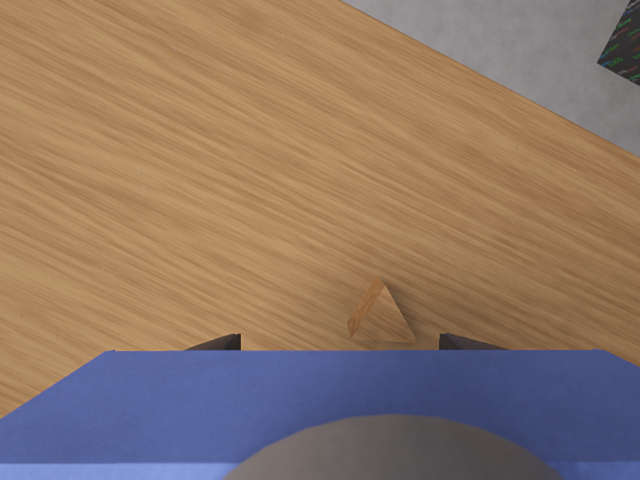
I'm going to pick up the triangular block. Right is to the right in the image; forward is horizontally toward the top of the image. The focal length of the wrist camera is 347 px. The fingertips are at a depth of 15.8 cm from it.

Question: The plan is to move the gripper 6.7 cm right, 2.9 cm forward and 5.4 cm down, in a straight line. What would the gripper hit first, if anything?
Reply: Nothing
